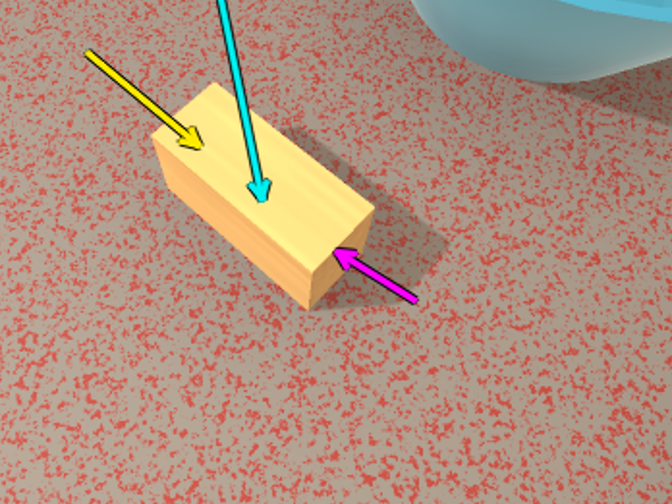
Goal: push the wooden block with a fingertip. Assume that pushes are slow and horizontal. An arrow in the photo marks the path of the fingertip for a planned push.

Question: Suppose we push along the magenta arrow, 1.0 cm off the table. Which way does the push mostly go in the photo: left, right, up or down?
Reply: left

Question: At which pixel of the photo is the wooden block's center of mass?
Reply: (261, 196)

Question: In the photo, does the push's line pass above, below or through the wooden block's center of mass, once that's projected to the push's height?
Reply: Through it

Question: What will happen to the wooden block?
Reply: It slides along with almost no turn.
